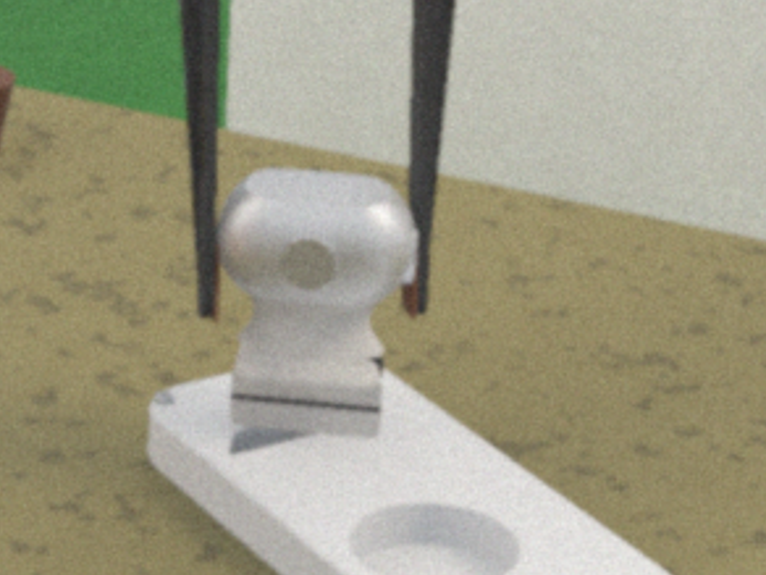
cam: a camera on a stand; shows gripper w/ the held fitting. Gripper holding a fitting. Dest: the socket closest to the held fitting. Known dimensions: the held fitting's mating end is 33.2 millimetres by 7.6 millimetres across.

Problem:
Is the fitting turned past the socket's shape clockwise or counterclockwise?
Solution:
clockwise
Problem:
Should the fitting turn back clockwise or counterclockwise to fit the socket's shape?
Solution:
counterclockwise
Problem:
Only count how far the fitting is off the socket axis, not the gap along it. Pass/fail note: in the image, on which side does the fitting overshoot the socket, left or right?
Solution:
Right
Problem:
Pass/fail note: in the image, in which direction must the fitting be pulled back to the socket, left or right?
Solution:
Left
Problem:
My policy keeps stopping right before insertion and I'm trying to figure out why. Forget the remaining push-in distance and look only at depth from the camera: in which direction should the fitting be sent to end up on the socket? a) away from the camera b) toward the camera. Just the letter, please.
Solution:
b
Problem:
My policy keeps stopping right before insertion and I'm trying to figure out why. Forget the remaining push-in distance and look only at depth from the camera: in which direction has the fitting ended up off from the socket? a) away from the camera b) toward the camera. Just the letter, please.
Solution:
a
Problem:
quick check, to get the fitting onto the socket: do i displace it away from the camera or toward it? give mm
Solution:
toward the camera, 2.5 mm
